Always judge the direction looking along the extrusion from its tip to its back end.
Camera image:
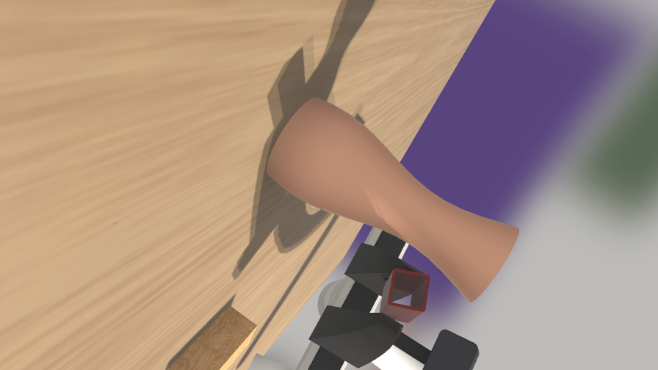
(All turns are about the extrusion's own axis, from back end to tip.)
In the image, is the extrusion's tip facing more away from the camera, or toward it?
Toward
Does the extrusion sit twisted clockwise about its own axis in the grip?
No
